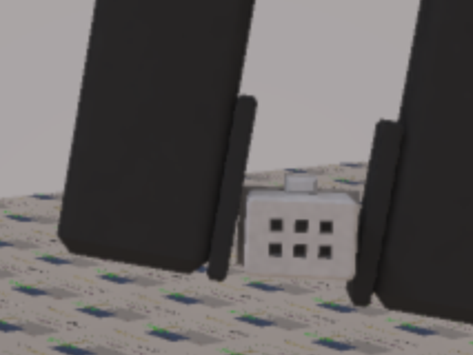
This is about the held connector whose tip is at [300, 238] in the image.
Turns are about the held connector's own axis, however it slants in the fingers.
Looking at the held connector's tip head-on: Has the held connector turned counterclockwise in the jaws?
Yes

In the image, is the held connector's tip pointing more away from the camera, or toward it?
Toward

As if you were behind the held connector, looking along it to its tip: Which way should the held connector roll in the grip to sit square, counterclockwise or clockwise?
Counterclockwise

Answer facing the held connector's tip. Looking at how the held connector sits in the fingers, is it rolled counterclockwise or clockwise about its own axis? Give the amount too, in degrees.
Counterclockwise, 8 deg

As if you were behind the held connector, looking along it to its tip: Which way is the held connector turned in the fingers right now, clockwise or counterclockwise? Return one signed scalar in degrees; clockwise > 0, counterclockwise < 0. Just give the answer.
8
